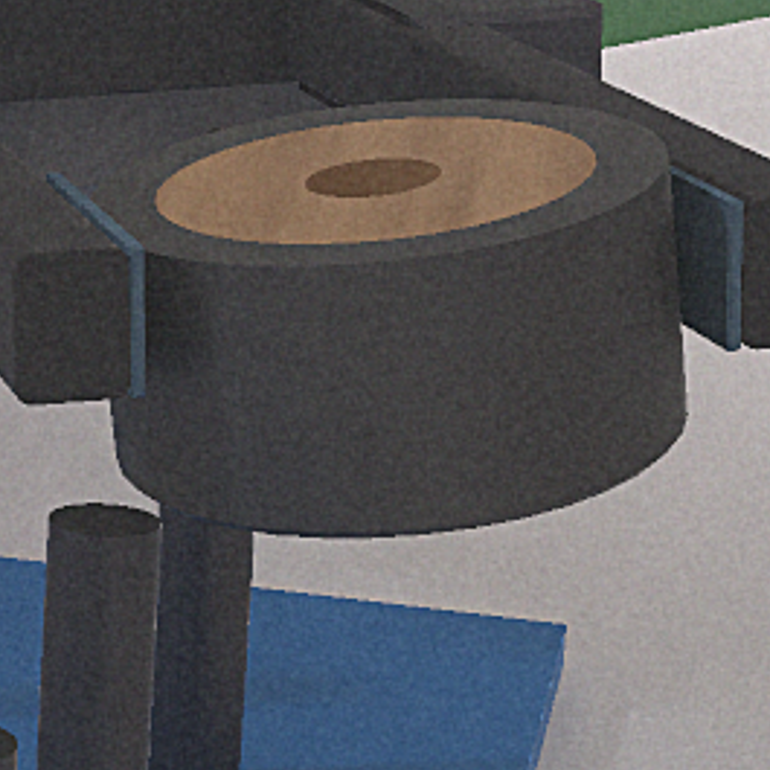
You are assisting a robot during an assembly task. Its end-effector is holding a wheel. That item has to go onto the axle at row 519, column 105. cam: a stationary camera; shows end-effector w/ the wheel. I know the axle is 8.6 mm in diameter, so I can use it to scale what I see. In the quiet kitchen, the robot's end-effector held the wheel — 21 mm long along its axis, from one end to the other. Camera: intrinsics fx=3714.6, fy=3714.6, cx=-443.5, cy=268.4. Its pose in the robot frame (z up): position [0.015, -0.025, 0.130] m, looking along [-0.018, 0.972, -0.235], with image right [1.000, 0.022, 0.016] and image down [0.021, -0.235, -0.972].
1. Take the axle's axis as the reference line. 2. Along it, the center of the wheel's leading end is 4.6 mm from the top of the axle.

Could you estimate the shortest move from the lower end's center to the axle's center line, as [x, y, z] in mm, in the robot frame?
[-23.5, -8.3, 0.0]
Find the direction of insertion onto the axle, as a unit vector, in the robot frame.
[0.00, 0.00, -1.00]
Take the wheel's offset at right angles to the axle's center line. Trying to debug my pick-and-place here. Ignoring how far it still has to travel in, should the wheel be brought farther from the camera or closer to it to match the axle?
Closer
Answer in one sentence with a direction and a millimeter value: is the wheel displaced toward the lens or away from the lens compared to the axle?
It is displaced 12 mm away from the lens.
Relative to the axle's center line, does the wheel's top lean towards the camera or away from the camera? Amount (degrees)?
4.3° towards
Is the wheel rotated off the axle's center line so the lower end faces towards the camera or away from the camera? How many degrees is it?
4.3° away
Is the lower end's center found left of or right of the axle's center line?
right
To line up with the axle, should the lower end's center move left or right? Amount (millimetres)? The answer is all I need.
22 mm left
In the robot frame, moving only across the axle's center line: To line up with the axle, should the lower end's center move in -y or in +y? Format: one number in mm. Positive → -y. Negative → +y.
8
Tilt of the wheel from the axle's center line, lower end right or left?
right
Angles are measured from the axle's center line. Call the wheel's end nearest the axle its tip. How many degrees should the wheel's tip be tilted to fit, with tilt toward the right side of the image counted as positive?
-9.0°
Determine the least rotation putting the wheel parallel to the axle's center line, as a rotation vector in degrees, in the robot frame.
[-3, 10, 0]
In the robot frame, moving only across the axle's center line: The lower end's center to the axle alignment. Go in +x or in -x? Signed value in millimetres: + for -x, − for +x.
23
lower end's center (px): [397, 438]
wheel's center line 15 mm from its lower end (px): [380, 254]
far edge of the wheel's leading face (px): [390, 349]
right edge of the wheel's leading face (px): [686, 416]
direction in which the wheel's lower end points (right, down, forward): [0.15, 0.95, 0.27]
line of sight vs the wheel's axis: 70.0°
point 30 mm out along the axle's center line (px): [125, 132]
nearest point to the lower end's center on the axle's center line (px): [108, 461]
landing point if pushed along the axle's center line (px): [393, 494]
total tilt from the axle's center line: 10.0°
